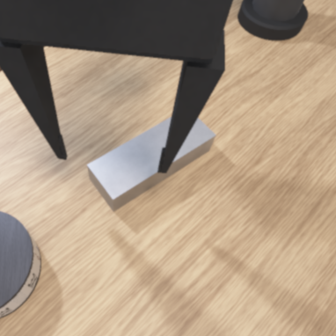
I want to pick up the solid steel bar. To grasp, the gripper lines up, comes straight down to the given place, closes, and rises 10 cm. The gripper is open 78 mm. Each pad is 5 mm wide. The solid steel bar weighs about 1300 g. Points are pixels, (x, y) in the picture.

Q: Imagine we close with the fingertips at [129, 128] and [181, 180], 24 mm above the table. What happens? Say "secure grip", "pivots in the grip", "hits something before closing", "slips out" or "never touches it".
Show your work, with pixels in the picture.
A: Way in: clear.
The fingers overlap it by 6 mm from their tips.
Width at the pads: 44 mm
Once gripped, the pads press on it head-on.
Weight: about 1300 g
Center of mass: [151, 157], 1 mm horizontally from the middle of where it's gripped
The pads can hold that.
Answer: secure grip
